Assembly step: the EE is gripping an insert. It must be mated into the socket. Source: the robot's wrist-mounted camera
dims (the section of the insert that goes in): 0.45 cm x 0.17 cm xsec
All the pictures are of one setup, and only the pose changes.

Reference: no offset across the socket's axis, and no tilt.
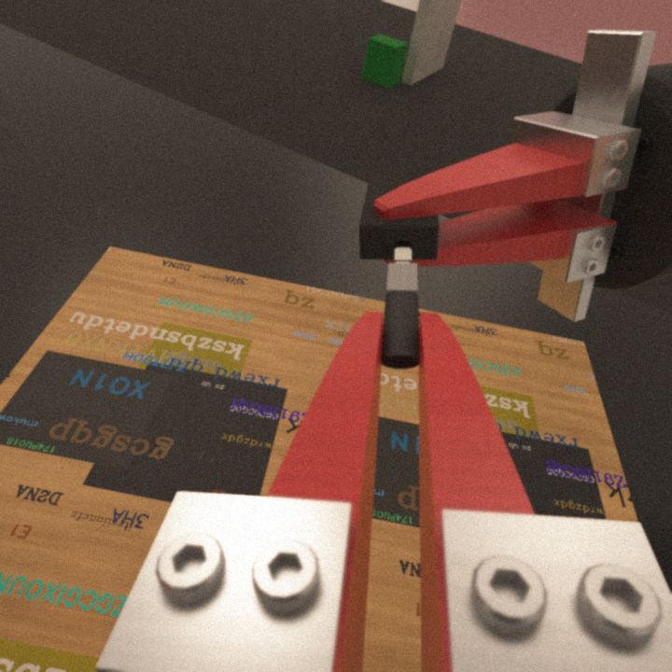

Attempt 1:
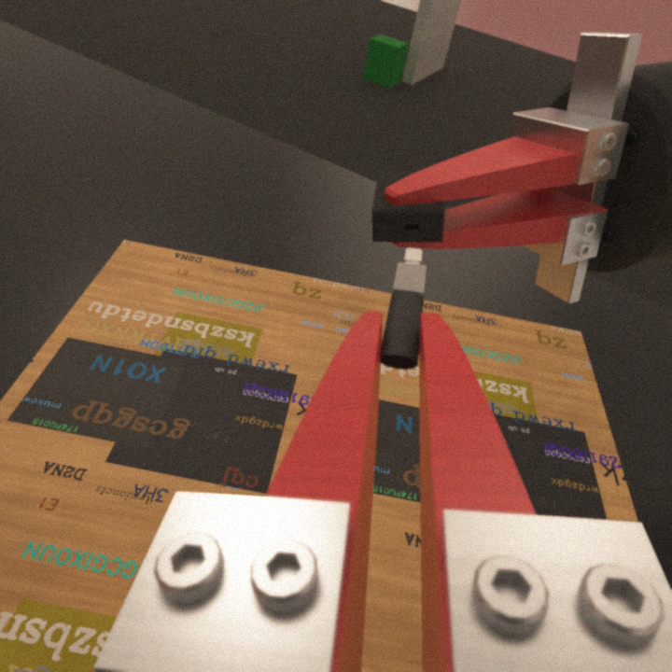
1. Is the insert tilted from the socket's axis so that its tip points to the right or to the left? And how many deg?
Right, 4°
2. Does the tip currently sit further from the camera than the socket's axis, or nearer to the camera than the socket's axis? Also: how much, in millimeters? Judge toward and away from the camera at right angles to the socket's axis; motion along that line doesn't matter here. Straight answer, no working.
Nearer, 1.5 mm
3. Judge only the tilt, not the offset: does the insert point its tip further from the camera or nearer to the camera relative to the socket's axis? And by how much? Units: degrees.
0°
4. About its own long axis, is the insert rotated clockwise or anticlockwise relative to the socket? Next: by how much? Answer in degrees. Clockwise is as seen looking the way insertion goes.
Clockwise, 5°

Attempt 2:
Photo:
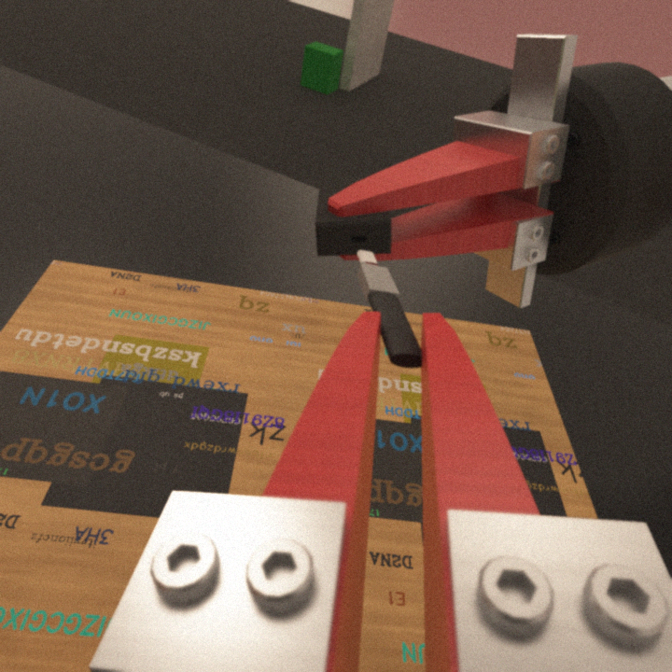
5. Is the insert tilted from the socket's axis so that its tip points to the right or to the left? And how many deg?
Left, 7°
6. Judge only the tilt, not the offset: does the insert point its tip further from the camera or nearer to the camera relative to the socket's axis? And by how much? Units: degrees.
0°
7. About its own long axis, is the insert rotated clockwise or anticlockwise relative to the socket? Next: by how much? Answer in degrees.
Clockwise, 15°

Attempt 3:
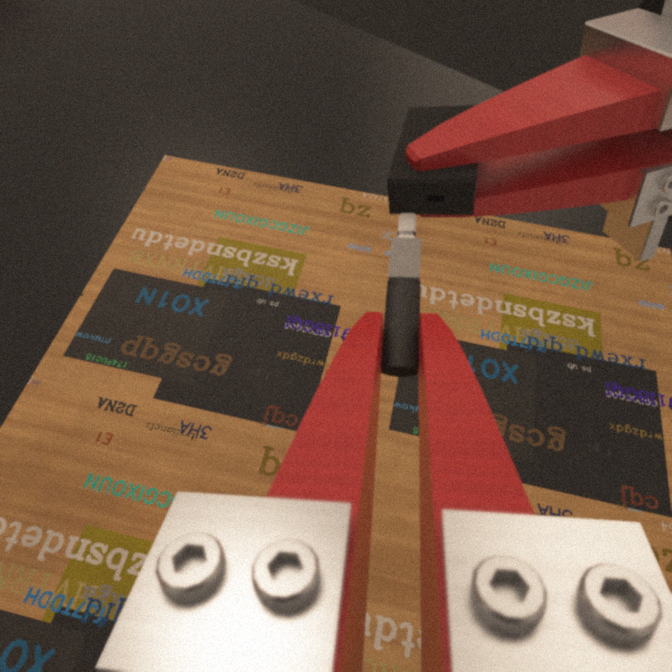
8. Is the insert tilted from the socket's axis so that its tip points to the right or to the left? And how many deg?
Left, 6°
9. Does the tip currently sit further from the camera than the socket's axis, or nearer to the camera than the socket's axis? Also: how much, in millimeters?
Further, 4.6 mm
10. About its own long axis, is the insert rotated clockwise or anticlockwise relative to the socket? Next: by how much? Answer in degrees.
Clockwise, 3°

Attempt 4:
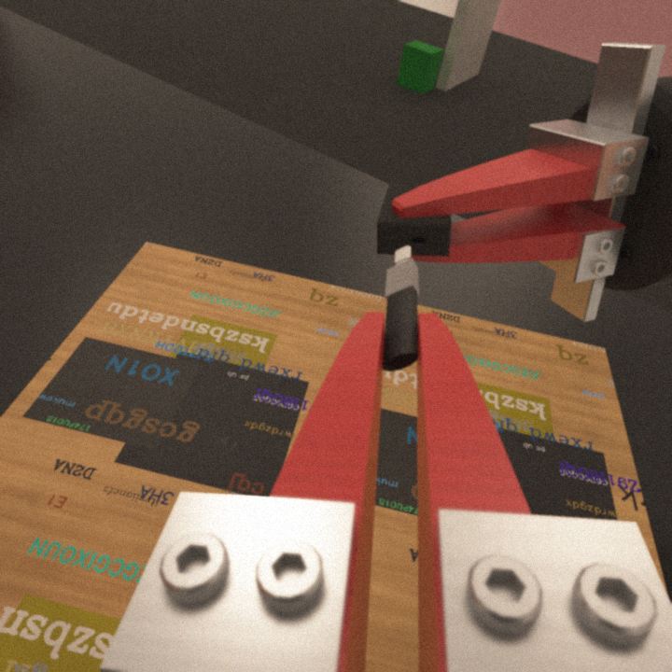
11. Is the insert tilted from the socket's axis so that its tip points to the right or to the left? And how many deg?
Left, 4°
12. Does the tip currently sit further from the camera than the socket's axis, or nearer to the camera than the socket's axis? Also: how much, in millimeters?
Nearer, 3.2 mm
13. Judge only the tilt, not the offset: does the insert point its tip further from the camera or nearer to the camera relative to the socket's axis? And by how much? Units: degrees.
0°
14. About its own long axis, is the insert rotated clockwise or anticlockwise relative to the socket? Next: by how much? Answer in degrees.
Anticlockwise, 27°

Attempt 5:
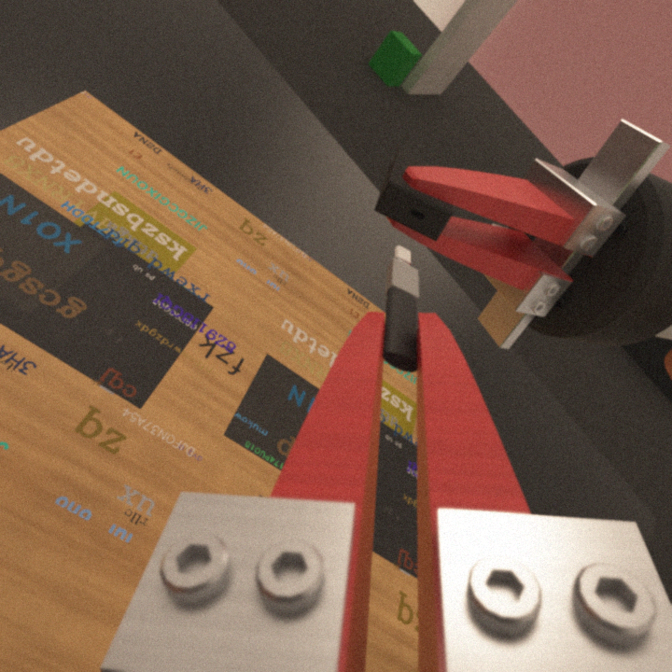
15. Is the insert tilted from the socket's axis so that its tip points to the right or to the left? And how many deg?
Left, 3°
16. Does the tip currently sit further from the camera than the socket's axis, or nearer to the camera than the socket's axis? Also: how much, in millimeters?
Further, 2.5 mm
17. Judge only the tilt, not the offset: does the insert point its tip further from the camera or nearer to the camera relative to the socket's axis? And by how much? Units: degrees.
Nearer, 1°
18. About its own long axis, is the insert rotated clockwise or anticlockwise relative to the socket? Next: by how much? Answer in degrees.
Clockwise, 2°

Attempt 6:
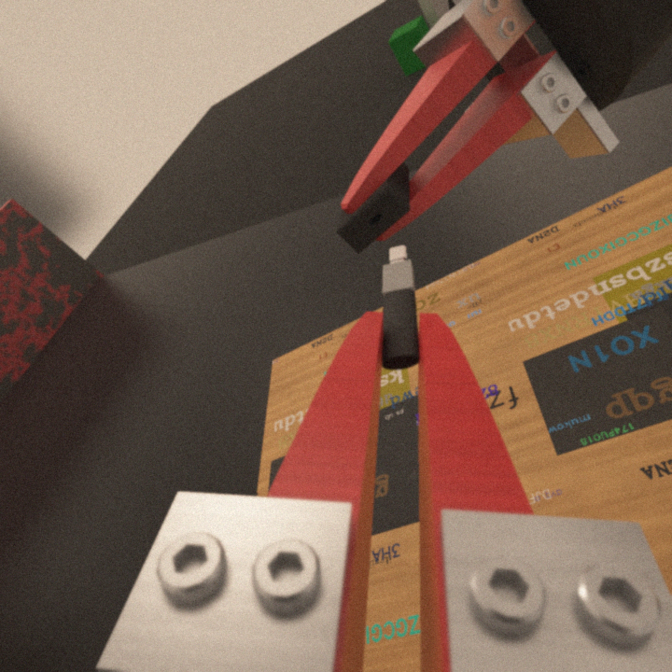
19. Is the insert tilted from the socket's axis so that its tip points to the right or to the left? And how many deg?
Left, 1°
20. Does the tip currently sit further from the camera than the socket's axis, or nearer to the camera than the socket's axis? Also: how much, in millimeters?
Nearer, 1.4 mm
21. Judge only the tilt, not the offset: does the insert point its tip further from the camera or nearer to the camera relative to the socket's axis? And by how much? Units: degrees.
Further, 1°
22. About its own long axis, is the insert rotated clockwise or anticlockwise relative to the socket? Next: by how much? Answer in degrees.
Clockwise, 29°

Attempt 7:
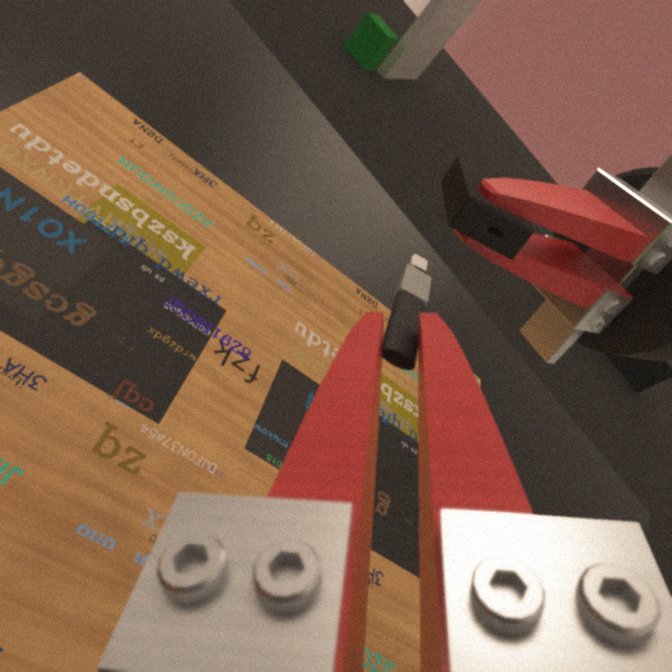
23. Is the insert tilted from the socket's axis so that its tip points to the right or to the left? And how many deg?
Right, 5°
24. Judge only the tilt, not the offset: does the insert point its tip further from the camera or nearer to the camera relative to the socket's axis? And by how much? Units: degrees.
Further, 5°
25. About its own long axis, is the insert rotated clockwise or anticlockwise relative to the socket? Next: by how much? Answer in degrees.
Anticlockwise, 1°
